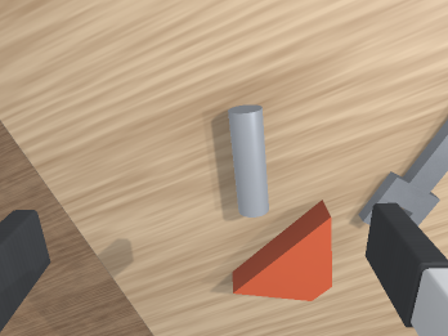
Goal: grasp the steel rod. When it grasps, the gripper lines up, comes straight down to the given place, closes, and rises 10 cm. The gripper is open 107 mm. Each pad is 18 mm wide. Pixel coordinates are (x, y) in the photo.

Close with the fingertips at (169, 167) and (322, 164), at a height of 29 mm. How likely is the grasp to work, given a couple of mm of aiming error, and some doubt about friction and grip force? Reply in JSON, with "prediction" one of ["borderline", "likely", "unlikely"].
{"prediction": "unlikely"}
